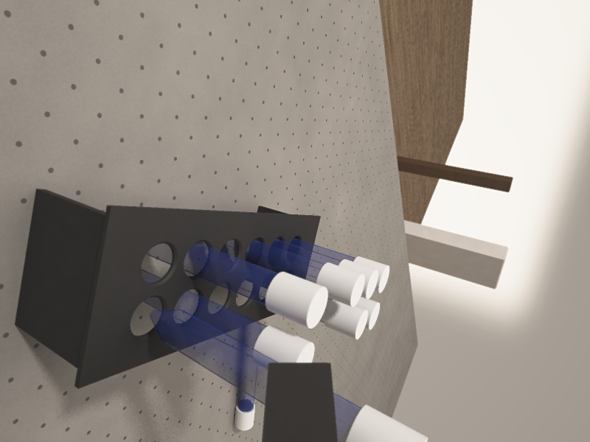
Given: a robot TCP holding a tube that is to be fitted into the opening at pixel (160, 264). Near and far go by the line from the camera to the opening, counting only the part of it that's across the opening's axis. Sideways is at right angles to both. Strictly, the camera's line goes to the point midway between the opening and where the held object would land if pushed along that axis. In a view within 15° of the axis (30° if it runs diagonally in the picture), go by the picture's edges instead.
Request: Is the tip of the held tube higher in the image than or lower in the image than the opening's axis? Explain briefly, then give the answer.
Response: Leading end at (153, 314), opening at (160, 264)
Gap along the axis ≈ 0.7 mm
Pushed straight in, it lands at (151, 313)
Its miss has a component of 48.0 px toward the bottom of the picture
Scale that way ≈ 3.23 px/mm
Offset = 48.0 / 3.23 = 14.9 mm
Answer: lower
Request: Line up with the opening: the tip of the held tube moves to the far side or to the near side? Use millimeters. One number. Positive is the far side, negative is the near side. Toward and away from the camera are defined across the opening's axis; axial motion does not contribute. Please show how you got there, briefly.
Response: Leading end at (153, 314), opening at (160, 264)
Gap along the axis ≈ 0.7 mm
Pushed straight in, it lands at (151, 313)
Its miss has a component of 16.8 px to the far side
Scale that way ≈ 2.11 px/mm
Offset = 16.8 / 2.11 = 8.0 mm
Answer: -8.0
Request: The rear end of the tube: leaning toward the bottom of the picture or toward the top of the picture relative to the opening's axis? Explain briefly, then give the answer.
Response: Leading end at (153, 314)
50 mm back along its center line: (277, 386)
If it were straight, that would be at (281, 381)
The difference has a component of 6.3 px toward the bottom of the picture
At about 4.0 px/mm, that's 6.3 / 4.0 = 1.6 mm
Its rear end leans asin(1.6 / 50) = 2° that way, so its leading end points toward the top of the picture
Answer: down
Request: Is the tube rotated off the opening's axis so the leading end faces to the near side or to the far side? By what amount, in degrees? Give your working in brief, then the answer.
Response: If it were straight, the tube would be seen about 50° from end-on
It's seen about 49° from end-on
Its rear end leans 50 - 49 = 1° to the near side, so its leading end points to the far side
Answer: far side, 1 degree
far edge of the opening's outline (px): (172, 271)
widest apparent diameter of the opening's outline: 43 px
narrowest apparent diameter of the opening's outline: 29 px
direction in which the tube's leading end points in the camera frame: [-0.83, -0.27, 0.49]
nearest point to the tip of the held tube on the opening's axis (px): (161, 265)
